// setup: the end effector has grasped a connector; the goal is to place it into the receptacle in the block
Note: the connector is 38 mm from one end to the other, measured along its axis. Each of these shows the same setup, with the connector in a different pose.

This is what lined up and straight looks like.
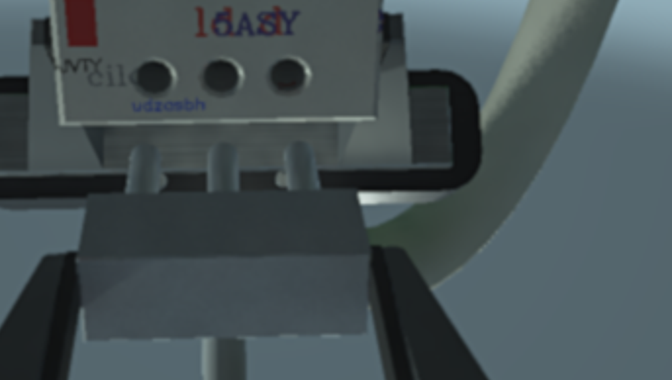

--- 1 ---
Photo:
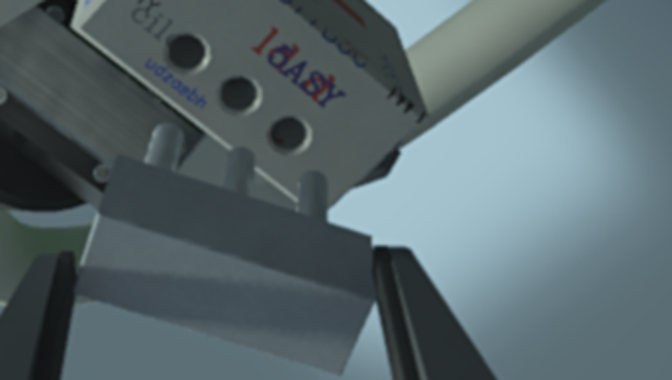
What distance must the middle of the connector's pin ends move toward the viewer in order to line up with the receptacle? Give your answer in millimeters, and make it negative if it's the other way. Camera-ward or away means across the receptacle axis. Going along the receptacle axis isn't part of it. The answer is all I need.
+0.3
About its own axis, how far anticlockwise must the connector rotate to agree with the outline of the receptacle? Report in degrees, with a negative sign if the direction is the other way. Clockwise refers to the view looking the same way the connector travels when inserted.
-23.6
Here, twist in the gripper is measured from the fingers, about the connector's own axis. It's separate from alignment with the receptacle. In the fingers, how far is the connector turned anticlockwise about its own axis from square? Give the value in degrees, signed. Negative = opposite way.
-19.0
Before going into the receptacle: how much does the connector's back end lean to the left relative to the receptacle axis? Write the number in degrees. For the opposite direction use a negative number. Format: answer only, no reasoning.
+4.8
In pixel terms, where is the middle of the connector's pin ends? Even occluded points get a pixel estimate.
(241, 160)
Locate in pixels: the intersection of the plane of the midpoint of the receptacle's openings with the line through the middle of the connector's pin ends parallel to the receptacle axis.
(238, 97)
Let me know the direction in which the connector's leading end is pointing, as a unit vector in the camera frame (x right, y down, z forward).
[0.05, -0.43, 0.90]

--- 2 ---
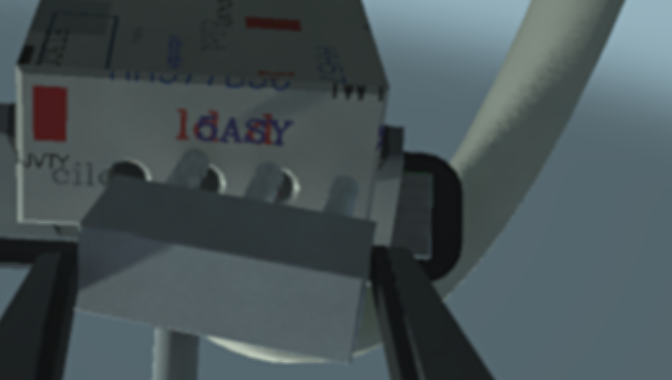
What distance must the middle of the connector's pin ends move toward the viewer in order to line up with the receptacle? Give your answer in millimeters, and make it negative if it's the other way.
-3.8
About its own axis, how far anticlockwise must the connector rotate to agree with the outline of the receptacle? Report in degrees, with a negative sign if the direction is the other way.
+0.8
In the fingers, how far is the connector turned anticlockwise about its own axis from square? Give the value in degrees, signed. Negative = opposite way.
-6.3
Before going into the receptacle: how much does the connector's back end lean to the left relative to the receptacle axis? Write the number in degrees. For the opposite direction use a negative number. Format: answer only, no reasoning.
+12.9
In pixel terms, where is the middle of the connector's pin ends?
(269, 175)
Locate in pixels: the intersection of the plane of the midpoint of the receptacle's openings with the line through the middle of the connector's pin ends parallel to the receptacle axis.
(267, 162)
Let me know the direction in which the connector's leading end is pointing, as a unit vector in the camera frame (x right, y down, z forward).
[0.19, -0.35, 0.92]

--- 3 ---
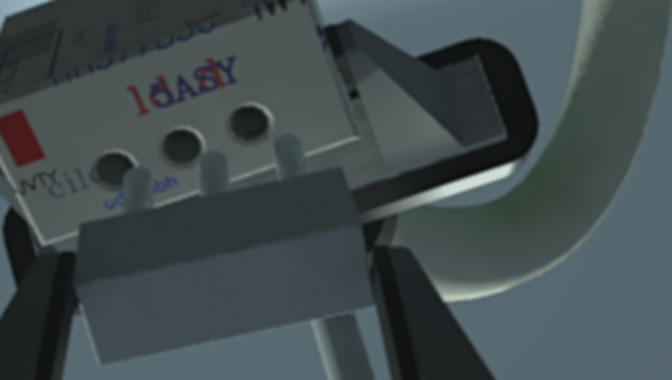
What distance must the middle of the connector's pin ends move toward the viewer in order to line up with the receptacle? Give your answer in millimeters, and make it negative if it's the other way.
-2.7
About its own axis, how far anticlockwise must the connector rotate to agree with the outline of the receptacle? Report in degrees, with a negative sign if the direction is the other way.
+8.2
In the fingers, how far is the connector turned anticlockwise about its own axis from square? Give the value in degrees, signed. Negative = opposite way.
+11.2
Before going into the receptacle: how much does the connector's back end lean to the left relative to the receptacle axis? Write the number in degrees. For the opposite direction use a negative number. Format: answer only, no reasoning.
-1.5
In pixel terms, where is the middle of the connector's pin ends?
(212, 164)
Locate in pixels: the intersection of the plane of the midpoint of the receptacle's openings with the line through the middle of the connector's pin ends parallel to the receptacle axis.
(211, 132)
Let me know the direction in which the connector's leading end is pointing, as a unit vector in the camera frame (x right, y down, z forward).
[-0.08, -0.41, 0.91]

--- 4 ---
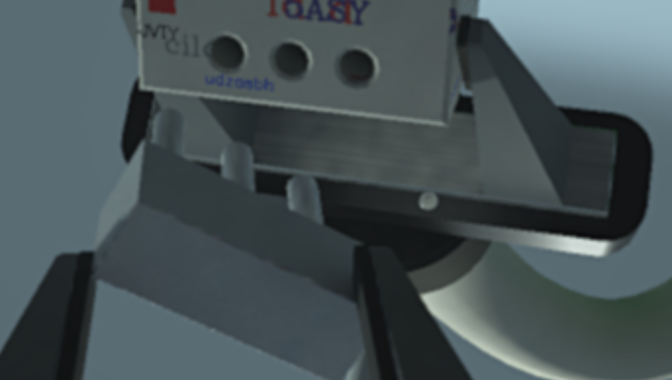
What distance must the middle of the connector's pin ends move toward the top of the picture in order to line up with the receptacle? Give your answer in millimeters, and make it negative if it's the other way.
+4.2
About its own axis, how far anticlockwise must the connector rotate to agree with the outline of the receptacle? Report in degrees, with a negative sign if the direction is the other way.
+30.3
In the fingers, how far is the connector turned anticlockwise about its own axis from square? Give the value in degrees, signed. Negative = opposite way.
-30.3
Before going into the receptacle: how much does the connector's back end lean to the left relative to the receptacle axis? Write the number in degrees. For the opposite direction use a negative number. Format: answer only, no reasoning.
-18.3
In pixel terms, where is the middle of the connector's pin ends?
(237, 154)
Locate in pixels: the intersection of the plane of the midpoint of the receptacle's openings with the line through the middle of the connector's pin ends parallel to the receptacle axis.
(288, 82)
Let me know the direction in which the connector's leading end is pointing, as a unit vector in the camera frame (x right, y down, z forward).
[-0.04, -0.45, 0.89]

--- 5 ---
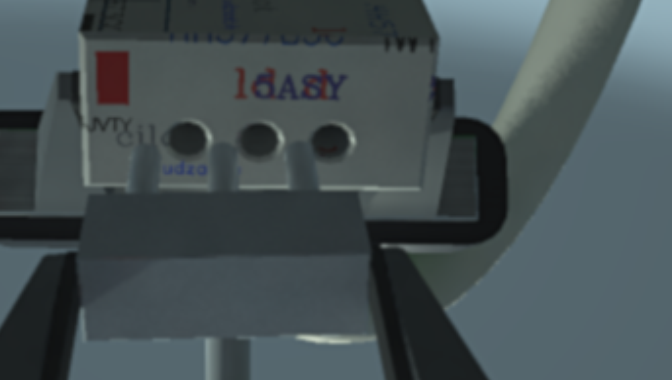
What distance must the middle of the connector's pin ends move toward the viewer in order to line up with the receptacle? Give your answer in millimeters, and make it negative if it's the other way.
-4.0
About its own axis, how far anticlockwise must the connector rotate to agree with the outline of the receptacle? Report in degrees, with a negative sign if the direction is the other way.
-2.2
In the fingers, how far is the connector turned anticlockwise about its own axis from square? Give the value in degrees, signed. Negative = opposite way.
0.0
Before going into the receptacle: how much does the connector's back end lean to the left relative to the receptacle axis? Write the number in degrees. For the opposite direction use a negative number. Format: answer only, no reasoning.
0.0
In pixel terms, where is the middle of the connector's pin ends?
(222, 155)
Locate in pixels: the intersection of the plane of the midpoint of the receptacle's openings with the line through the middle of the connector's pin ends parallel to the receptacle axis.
(222, 122)
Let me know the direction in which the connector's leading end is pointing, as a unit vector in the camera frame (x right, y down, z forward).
[-0.04, -0.45, 0.89]

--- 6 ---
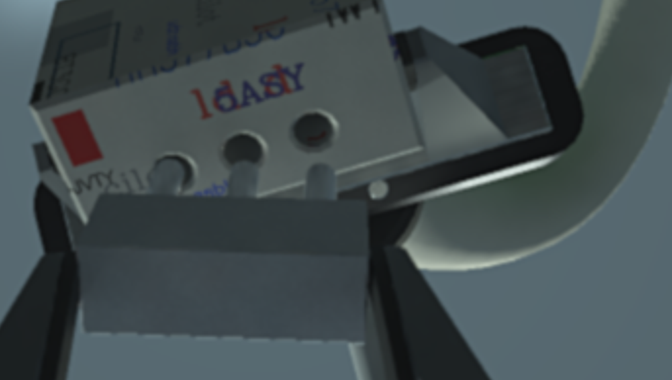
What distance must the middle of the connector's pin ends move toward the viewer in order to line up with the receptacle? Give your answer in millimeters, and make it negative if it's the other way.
+0.2
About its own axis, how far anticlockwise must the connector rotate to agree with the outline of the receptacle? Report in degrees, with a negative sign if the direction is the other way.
+17.6
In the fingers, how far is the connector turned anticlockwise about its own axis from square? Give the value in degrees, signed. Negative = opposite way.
-0.4
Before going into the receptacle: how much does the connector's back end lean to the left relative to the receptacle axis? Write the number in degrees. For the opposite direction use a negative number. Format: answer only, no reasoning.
+6.0
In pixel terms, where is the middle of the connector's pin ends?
(244, 174)
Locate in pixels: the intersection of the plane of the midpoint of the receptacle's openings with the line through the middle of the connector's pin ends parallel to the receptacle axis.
(243, 153)
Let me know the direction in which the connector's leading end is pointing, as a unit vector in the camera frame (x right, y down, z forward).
[0.07, -0.36, 0.93]

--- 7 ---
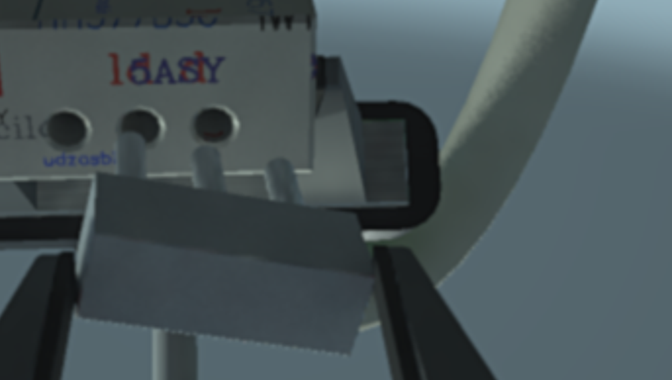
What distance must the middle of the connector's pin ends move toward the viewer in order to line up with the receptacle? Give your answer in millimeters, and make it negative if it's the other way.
+0.1
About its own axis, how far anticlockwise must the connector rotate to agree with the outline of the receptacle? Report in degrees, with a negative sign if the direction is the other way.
+14.4
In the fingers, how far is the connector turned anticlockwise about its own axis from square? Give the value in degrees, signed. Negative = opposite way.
-14.4
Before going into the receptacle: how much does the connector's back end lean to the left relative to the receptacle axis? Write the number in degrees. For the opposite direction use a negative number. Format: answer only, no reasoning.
-3.7
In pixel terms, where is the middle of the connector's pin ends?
(205, 158)
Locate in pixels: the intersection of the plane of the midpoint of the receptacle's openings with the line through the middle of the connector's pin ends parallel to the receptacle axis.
(205, 131)
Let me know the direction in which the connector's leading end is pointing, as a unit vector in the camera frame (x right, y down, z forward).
[-0.11, -0.44, 0.89]
